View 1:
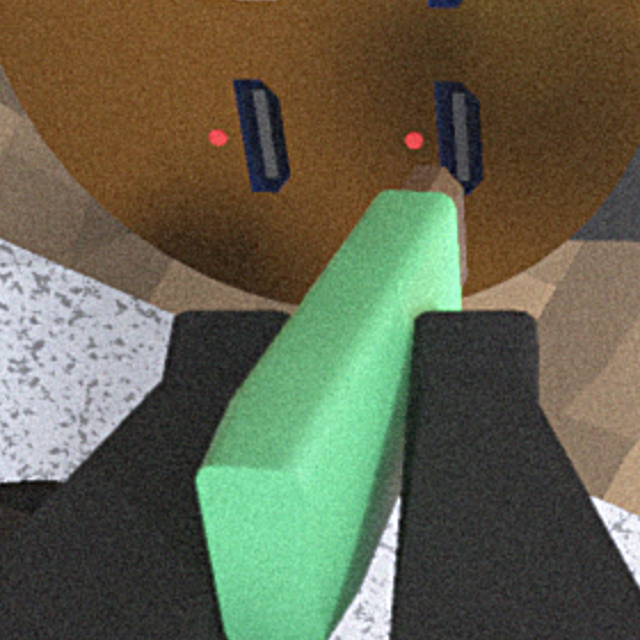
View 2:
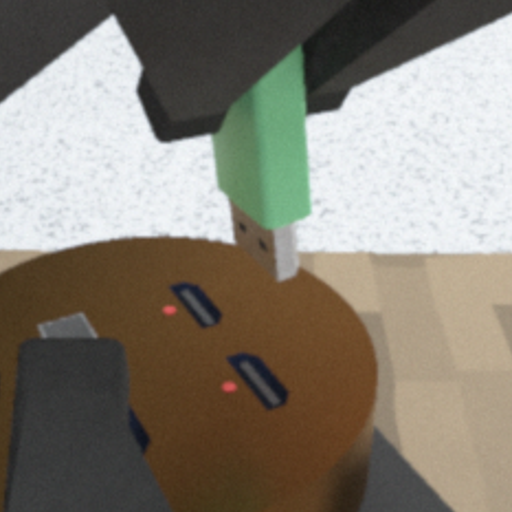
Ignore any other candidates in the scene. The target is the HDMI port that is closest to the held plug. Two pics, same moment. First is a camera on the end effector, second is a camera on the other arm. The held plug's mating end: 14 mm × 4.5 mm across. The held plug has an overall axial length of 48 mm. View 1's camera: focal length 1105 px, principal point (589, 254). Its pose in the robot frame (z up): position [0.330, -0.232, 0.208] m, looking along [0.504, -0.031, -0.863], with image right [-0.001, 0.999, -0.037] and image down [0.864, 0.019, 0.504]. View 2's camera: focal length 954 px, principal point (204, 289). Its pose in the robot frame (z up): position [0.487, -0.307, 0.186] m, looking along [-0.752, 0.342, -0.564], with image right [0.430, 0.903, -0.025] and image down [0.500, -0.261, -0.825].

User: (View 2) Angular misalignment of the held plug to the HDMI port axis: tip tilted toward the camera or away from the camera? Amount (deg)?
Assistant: toward, 1°

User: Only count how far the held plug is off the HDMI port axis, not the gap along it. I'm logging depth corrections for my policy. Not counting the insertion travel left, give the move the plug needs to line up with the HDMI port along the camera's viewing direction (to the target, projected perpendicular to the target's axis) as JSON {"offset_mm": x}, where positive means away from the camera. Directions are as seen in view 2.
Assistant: {"offset_mm": -0.9}

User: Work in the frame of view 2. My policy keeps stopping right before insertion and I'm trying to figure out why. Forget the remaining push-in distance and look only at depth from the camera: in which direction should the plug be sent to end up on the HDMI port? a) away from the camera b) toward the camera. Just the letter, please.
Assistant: b

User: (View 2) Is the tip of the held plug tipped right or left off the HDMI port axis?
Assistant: right

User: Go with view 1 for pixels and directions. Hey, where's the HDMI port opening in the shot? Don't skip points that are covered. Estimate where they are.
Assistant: (459, 140)

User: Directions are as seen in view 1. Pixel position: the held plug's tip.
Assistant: (443, 230)

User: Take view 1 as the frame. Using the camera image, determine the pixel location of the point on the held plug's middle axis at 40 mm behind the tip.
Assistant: (308, 481)

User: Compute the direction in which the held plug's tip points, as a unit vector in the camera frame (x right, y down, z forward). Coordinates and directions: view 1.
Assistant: [0.11, -0.45, 0.89]

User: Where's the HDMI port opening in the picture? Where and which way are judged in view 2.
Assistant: (259, 378)

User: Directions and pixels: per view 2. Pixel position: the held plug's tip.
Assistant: (268, 256)

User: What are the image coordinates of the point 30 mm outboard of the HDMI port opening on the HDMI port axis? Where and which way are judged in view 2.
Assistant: (261, 213)

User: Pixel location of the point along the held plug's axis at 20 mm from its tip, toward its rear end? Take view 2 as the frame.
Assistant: (256, 129)

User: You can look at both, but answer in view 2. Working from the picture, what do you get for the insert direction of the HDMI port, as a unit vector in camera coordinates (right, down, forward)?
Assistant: [0.03, 0.83, 0.56]

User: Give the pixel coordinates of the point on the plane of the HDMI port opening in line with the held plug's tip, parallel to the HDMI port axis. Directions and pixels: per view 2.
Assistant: (267, 375)

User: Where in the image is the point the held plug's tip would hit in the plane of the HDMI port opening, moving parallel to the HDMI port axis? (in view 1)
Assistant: (471, 138)
